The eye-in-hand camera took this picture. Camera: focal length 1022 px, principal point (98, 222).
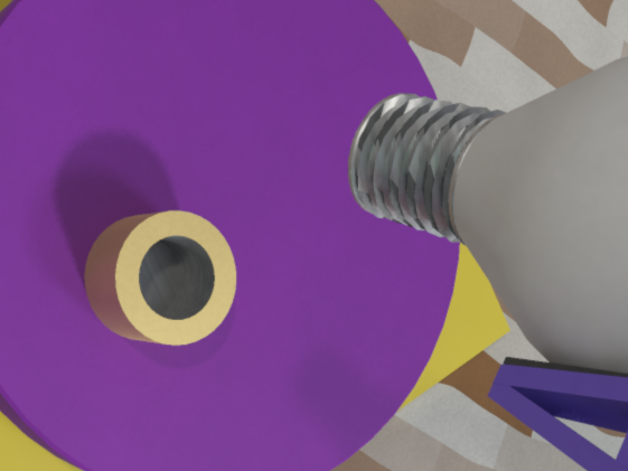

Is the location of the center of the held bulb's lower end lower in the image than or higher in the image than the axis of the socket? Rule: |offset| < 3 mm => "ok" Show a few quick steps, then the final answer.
Leading end at (388, 154), socket at (177, 277)
Gap along the axis ≈ 74.0 mm
Pushed straight in, it lands at (122, 199)
Its miss has a component of 81.9 px up in the image
Scale that way ≈ 5.63 px/mm
Offset = 81.9 / 5.63 = 14.5 mm
So: higher
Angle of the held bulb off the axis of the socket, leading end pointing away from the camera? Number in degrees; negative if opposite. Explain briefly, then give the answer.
If it were straight, the held bulb would be seen about 38° from end-on
It's seen about 51° from end-on
Its rear end leans 51 - 38 = 13° away from the camera, so its leading end points toward the camera
So: -13
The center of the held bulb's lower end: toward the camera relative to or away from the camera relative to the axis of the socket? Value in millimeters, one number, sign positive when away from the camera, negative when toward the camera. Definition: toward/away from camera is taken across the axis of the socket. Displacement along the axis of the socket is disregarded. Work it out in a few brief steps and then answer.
Leading end at (388, 154), socket at (177, 277)
Gap along the axis ≈ 74.0 mm
Pushed straight in, it lands at (122, 199)
Its miss has a component of 49.3 px toward the camera
Scale that way ≈ 5.12 px/mm
Offset = 49.3 / 5.12 = 9.6 mm
So: -9.6
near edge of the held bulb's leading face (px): (345, 159)
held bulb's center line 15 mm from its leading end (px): (508, 185)
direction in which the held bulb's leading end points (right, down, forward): [-0.55, -0.26, 0.79]
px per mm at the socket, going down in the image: 5.6
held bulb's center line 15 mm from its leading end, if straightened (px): (488, 137)
